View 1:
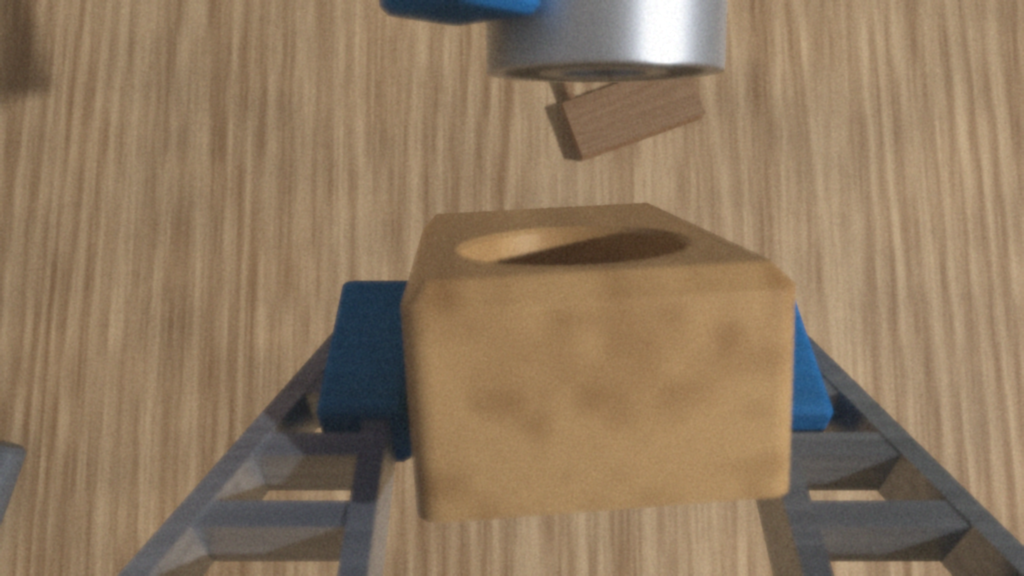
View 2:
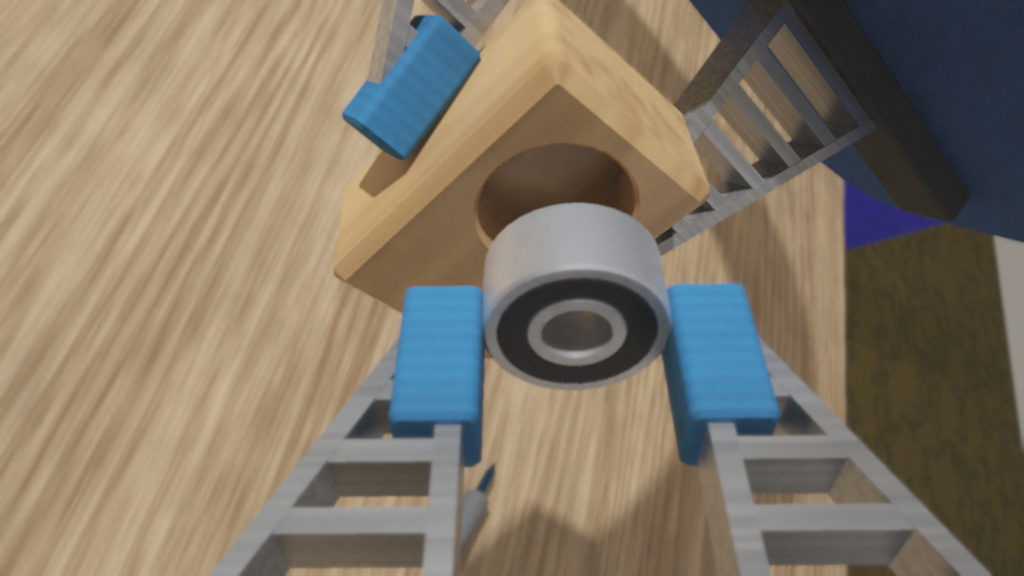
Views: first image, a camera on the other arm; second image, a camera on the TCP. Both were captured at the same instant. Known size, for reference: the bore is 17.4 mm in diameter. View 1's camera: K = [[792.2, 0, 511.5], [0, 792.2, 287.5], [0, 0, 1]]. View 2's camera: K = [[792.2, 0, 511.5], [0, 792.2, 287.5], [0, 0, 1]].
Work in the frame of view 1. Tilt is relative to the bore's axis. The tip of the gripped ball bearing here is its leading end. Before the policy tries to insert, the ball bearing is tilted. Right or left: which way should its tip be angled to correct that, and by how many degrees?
Right, 2 degrees
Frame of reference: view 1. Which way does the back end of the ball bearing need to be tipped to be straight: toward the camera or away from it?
The back end needs to be tipped toward the camera.
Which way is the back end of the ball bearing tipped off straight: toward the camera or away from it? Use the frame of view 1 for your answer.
The back end is tipped away from the camera.
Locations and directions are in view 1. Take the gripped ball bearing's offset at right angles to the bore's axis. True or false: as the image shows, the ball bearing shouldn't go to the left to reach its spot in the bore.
False
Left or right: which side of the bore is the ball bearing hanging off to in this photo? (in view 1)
right
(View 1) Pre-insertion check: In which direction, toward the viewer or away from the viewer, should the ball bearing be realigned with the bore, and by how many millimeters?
Away from the viewer, 2 mm
